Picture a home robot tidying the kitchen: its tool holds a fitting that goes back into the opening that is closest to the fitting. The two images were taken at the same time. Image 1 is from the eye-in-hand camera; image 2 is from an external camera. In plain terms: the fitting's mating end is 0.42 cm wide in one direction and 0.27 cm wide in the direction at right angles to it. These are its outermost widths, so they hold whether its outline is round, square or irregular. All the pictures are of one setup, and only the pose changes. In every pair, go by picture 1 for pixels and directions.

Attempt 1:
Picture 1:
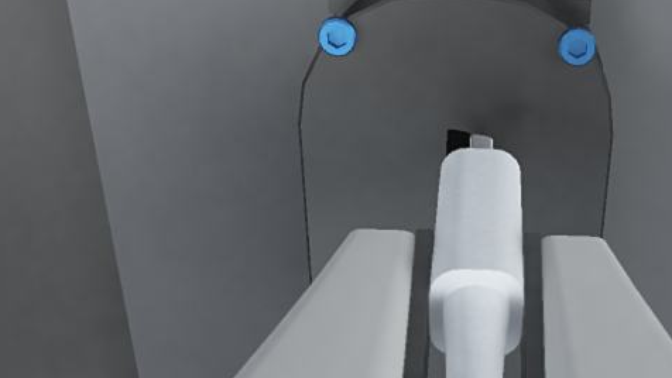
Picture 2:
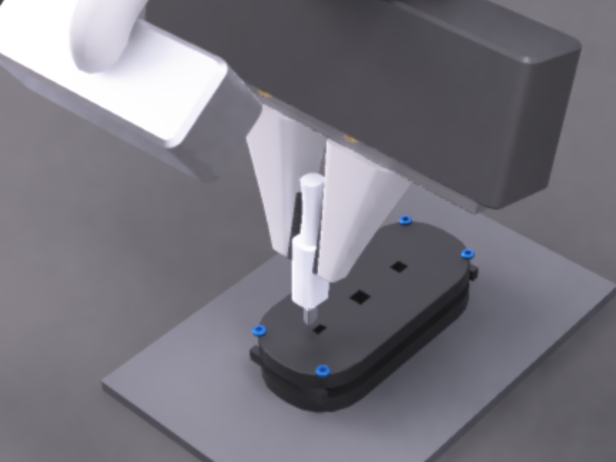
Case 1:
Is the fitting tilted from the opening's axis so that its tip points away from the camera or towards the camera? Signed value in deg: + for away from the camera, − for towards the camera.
-5.5

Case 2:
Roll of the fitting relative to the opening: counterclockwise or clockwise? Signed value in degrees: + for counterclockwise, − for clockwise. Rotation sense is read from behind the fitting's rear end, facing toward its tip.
0.0

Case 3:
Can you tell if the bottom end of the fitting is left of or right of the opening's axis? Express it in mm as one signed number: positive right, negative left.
2.8
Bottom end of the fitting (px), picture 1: (481, 141)
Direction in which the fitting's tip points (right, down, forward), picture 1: [-0.02, -0.61, 0.79]

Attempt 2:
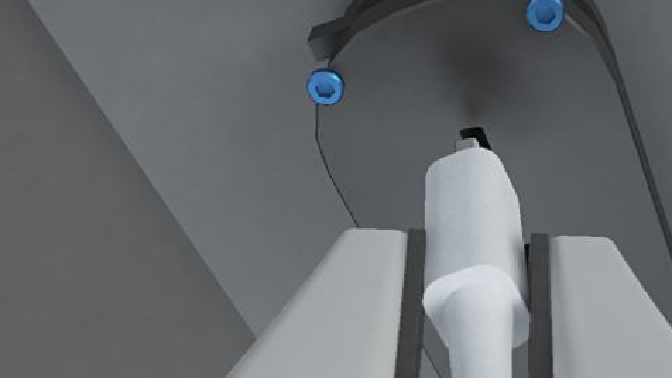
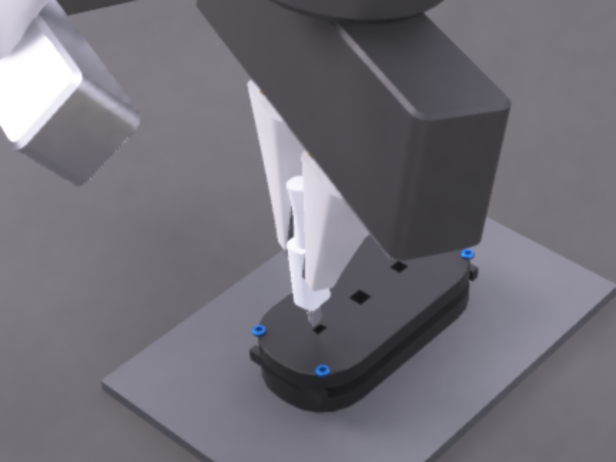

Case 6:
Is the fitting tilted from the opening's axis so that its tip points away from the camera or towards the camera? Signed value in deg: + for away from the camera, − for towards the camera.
1.1

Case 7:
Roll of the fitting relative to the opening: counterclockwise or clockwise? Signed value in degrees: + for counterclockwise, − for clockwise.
2.2

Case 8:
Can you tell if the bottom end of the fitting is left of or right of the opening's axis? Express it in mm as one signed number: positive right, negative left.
-0.7
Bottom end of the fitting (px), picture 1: (470, 144)
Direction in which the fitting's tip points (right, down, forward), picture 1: [-0.07, -0.59, 0.80]

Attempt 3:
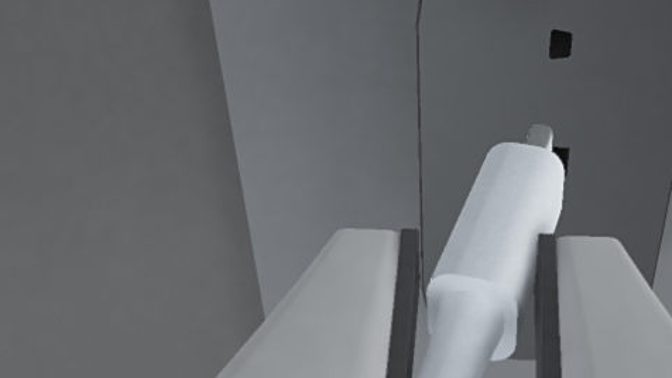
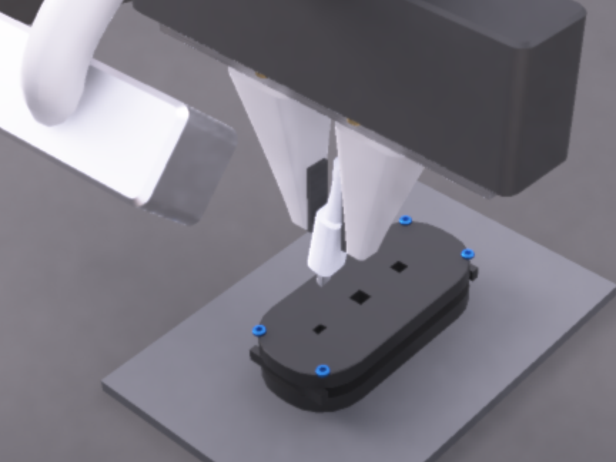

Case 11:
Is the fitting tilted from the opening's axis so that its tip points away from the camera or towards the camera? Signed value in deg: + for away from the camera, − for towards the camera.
2.5

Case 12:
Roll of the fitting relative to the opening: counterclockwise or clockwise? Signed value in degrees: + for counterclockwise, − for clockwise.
1.2

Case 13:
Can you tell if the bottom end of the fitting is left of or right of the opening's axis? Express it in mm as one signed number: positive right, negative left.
-2.7
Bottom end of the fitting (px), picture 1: (544, 131)
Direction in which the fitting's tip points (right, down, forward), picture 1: [0.22, -0.65, 0.73]
